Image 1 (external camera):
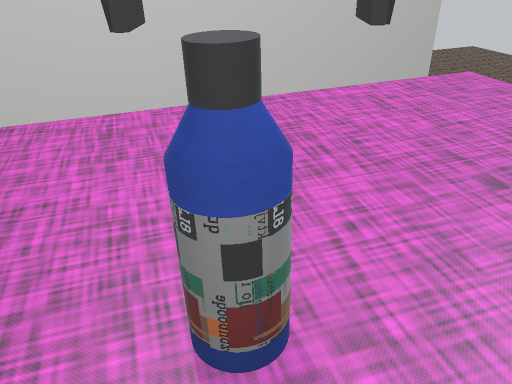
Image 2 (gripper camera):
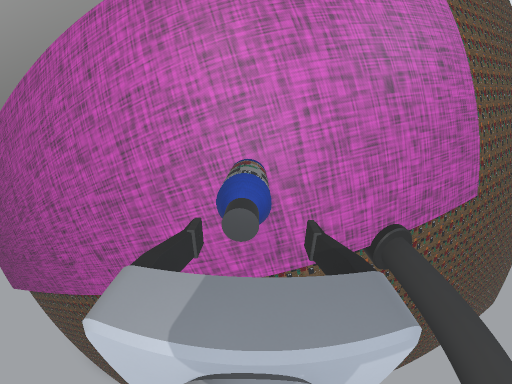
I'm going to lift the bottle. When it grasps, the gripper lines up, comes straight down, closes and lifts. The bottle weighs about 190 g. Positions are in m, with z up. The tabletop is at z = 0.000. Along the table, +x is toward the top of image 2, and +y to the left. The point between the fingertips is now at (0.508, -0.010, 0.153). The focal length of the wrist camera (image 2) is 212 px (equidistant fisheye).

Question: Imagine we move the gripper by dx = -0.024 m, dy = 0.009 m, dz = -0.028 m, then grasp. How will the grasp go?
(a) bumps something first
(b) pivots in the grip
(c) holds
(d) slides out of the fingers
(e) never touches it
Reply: e

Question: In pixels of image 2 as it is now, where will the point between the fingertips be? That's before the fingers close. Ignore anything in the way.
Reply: (244, 241)

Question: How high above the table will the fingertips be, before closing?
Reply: 0.125 m

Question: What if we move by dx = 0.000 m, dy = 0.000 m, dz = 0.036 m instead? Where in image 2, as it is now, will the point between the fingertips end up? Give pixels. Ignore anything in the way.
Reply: (253, 263)

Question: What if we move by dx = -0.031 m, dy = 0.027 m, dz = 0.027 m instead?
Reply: (215, 288)
